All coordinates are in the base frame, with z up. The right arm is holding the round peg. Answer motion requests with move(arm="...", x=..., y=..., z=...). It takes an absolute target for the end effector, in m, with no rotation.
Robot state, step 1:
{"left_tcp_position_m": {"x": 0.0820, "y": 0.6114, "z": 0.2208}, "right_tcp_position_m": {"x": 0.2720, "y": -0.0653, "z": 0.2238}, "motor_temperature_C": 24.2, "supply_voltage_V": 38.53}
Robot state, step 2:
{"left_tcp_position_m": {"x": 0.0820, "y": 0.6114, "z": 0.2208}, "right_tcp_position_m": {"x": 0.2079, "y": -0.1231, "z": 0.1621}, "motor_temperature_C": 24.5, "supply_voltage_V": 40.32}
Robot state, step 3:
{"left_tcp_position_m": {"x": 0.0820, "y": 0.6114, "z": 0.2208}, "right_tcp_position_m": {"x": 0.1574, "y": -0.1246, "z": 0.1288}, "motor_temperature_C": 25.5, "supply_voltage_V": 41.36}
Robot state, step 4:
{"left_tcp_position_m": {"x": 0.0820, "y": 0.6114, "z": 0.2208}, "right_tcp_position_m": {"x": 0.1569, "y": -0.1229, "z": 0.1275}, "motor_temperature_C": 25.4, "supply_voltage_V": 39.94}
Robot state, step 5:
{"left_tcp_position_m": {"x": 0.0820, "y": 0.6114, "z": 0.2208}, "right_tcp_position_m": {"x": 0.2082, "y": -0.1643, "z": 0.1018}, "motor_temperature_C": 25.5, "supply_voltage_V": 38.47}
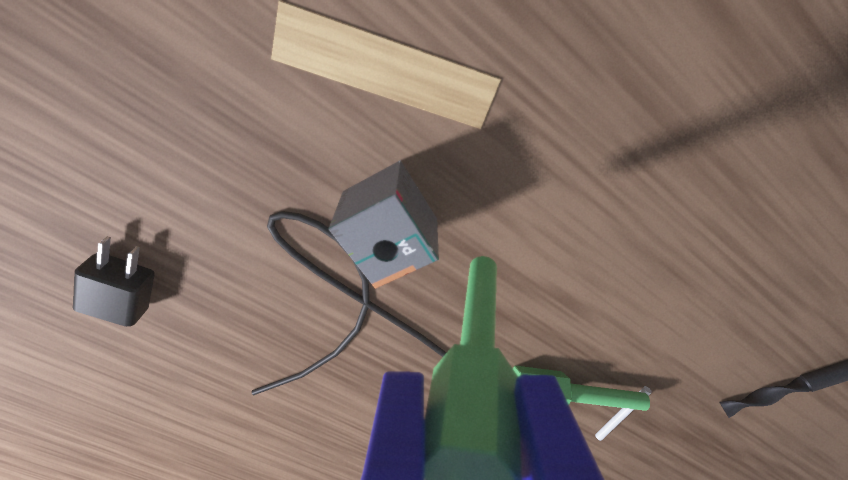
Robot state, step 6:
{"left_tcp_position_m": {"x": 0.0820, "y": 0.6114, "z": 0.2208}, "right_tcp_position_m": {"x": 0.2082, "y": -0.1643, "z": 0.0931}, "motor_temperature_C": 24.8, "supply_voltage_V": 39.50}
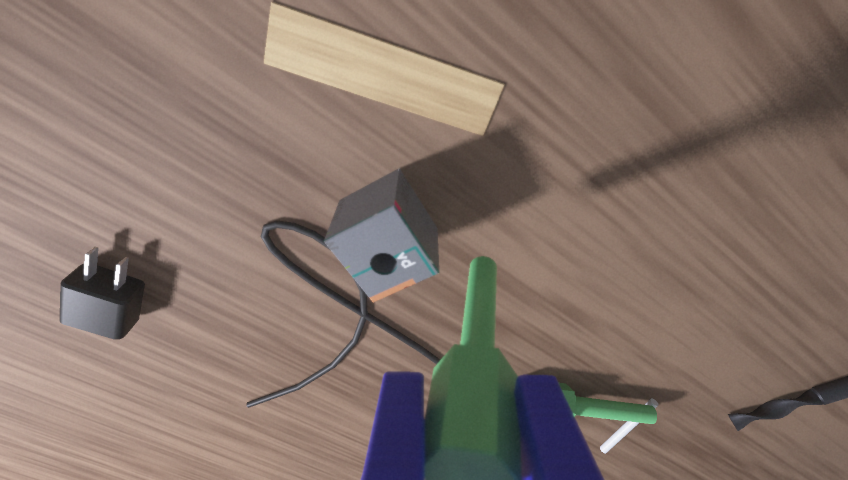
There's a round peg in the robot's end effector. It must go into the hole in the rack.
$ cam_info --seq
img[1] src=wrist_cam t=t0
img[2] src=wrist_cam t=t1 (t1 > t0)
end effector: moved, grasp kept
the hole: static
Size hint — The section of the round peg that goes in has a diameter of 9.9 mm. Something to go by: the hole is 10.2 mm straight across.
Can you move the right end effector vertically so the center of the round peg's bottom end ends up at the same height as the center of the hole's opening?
move(arm="right", x=0.2082, y=-0.1643, z=0.0922)

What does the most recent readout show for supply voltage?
39.50 V

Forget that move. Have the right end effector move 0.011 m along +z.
move(arm="right", x=0.2082, y=-0.1643, z=0.1041)
